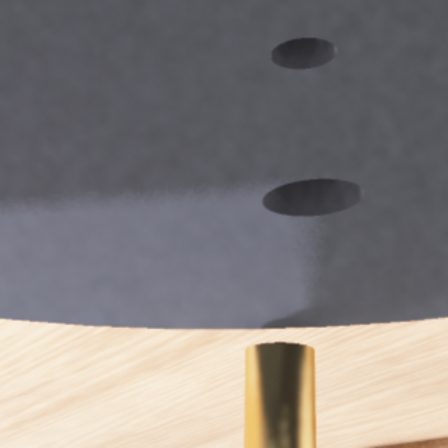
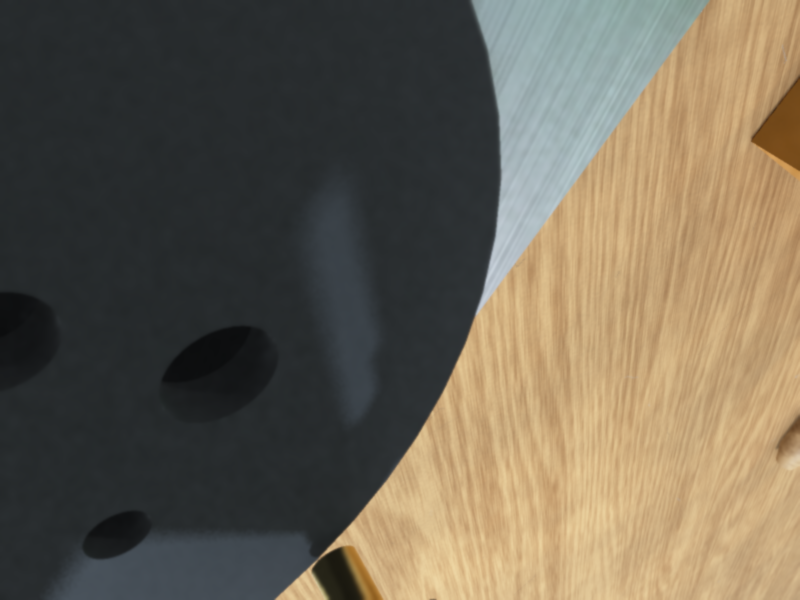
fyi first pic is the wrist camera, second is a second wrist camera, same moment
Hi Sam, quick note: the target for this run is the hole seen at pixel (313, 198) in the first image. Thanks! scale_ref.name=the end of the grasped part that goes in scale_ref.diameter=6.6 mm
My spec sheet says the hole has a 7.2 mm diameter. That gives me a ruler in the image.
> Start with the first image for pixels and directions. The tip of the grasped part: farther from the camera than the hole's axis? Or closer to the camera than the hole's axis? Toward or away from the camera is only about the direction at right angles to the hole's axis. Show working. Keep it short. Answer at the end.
The first image: tip at (280, 350), hole at (313, 198)
The second image: tip at (333, 561), hole at (118, 535)
Let g be the gap along the axis, d the offset away from the first image's camera, and s the offset to the right in the first image
s ≈ -3.7 mm
In the first image it looks 13.9 mm out along the axis: 0.94 g + 0.35 d + 0.01 s = 13.9
In the second image it looks 23.1 mm across the axis (right is positive): 0.76 d + 0.65 s = 23.1
Solving: g = 2.3 mm, d = 33.6 mm
So: farther

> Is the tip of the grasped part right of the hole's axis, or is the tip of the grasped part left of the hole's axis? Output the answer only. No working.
left

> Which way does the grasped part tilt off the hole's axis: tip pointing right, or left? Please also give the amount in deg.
4° right
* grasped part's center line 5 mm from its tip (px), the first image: (280, 405)
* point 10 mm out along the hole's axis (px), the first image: (326, 340)
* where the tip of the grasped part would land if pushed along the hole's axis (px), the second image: (325, 548)
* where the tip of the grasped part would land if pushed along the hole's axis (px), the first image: (278, 327)

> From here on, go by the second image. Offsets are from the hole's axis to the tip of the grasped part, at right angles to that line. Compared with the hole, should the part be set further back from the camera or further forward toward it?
Further forward

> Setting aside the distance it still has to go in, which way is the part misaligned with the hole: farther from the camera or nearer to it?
Farther
